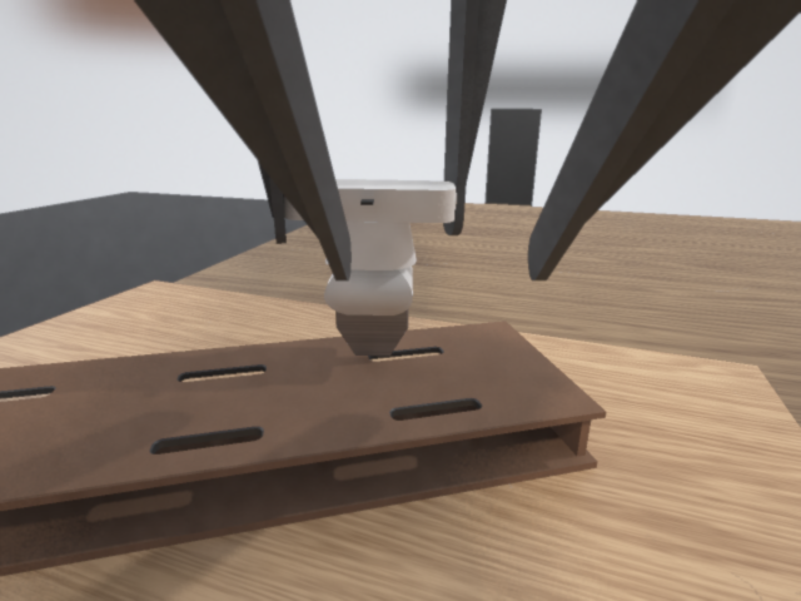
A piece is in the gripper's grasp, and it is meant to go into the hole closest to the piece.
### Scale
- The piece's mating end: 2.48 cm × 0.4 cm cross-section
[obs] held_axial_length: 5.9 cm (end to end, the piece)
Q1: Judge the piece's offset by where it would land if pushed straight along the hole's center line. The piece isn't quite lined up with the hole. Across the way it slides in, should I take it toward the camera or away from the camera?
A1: away
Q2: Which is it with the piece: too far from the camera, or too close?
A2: Too close to the camera, 3.0 mm.
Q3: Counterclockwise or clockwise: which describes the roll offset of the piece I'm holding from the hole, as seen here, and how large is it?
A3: Clockwise, 14°.
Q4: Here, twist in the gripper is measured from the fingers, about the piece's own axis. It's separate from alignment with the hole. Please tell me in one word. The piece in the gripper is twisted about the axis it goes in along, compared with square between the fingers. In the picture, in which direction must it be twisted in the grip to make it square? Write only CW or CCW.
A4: CCW
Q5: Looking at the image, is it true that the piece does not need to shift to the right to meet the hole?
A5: No
